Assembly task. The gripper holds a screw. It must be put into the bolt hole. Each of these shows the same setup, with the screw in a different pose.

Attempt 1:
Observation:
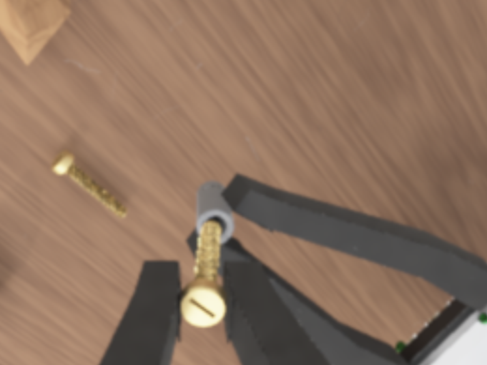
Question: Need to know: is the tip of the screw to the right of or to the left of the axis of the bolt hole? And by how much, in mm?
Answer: 1.4 mm left

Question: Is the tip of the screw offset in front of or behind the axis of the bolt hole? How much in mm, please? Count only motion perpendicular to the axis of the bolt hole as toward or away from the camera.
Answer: 2.0 mm in front

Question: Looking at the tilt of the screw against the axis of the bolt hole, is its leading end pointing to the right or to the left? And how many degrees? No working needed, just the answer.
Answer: 5° right

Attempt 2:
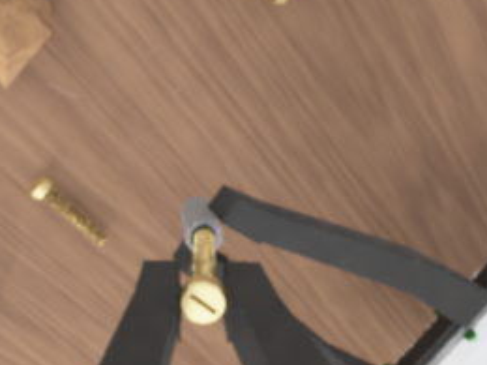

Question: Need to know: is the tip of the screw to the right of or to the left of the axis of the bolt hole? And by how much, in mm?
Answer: 0.1 mm right

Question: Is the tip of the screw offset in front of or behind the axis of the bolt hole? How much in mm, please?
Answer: 0.3 mm in front

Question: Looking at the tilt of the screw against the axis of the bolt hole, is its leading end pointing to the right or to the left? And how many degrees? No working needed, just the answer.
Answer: 6° right

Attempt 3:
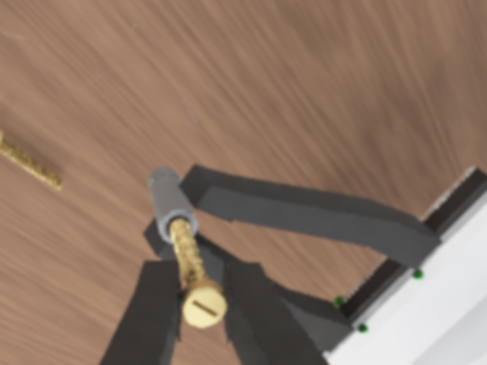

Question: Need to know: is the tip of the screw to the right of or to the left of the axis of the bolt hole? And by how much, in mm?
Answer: 0.2 mm right

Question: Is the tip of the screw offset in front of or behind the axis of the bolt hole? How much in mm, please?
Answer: 0.1 mm behind

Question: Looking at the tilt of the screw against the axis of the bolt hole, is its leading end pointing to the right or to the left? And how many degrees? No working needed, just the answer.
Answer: 0°

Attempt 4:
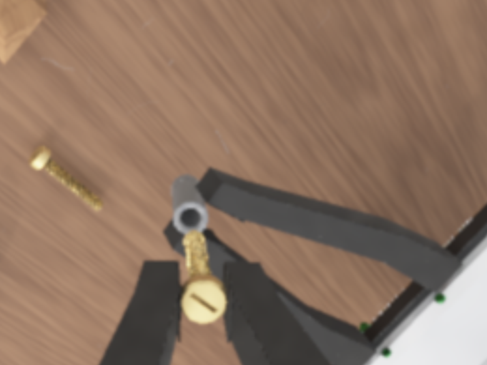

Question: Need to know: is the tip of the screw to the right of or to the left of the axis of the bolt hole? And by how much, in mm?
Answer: 0.0 mm

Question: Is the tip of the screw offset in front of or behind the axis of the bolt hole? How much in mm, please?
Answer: 0.0 mm

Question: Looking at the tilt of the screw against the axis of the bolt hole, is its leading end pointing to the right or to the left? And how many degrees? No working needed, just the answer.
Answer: 0°

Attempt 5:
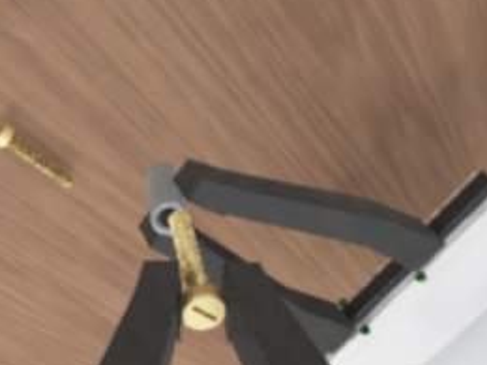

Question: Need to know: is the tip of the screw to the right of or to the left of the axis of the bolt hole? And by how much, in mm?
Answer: 2.9 mm right

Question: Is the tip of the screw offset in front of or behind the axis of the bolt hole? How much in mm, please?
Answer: 3.0 mm in front

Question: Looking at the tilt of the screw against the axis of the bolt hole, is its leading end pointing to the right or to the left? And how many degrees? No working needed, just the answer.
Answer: 2° left

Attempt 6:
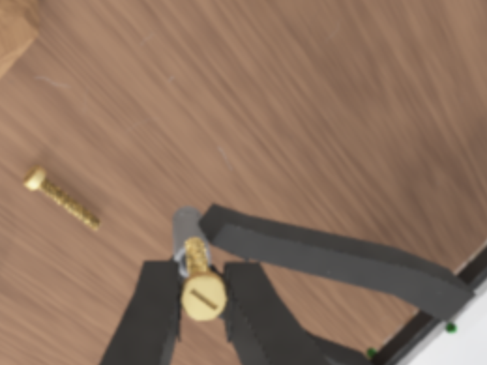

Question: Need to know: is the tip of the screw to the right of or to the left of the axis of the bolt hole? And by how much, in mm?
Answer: 1.2 mm right

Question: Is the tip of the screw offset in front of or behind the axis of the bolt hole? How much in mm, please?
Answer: 6.7 mm in front

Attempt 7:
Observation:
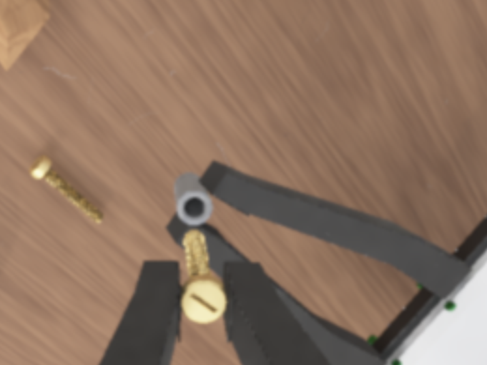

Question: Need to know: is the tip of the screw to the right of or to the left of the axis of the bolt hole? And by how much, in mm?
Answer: 1.0 mm left

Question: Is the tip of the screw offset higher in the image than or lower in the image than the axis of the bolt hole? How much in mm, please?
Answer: 6.2 mm lower

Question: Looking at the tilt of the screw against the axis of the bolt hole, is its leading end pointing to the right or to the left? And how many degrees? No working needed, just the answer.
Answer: 0°

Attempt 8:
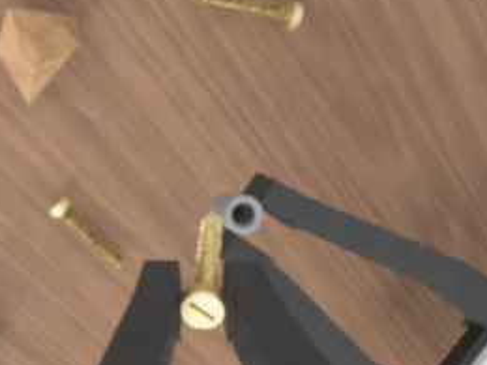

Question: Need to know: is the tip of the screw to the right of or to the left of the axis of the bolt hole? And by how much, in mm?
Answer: 9.8 mm left

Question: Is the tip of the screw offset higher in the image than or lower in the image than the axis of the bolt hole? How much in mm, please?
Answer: 2.2 mm lower

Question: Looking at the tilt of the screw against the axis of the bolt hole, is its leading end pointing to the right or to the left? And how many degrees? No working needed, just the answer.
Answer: 9° right
